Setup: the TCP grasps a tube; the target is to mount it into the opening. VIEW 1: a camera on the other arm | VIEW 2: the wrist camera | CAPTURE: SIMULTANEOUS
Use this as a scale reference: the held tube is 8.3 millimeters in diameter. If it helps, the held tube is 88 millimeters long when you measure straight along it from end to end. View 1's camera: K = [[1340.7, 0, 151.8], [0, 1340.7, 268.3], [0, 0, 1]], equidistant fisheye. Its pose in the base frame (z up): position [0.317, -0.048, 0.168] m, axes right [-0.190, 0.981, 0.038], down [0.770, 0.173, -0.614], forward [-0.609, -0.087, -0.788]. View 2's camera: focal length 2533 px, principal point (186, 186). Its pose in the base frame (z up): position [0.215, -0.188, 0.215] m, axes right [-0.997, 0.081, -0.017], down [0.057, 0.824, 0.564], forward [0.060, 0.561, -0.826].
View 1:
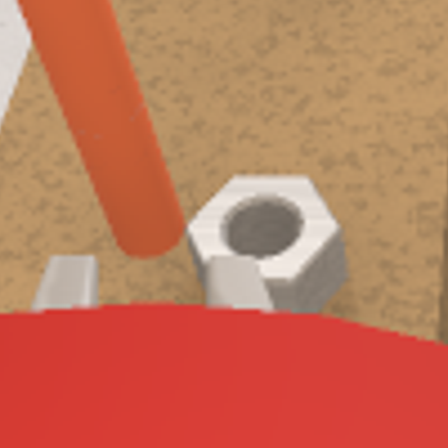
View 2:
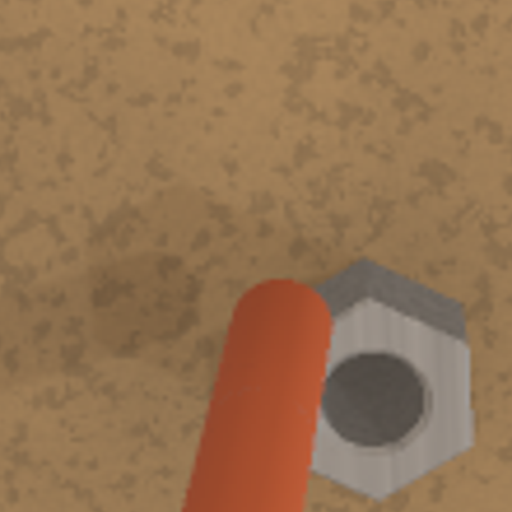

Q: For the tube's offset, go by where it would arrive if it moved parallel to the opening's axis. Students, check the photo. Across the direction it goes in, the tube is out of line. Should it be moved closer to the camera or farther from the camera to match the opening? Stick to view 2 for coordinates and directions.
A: Farther
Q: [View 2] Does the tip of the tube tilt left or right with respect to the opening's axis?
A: right
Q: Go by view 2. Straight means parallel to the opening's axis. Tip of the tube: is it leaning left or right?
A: Right.
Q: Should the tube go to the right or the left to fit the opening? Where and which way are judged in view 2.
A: It should go to the right.
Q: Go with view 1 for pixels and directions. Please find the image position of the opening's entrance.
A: (261, 226)
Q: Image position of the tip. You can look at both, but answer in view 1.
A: (149, 229)
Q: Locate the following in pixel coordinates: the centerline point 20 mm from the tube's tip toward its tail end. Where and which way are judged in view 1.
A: (106, 113)
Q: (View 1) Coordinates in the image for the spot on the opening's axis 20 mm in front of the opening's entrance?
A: (235, 105)
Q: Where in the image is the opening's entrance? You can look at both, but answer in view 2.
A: (372, 403)
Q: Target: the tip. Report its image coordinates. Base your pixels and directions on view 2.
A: (281, 325)
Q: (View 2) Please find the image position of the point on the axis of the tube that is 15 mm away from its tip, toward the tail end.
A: (265, 403)
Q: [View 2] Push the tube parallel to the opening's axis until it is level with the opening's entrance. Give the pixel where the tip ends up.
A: (281, 290)
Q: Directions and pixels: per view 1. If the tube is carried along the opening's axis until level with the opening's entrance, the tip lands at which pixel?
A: (162, 270)
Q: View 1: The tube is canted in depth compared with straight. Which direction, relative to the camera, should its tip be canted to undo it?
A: Toward the camera
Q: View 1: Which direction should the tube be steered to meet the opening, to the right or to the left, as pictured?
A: It should be steered to the right.
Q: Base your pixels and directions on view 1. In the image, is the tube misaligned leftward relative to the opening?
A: Yes
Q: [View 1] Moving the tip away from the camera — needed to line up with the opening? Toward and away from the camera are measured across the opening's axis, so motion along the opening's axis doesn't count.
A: yes
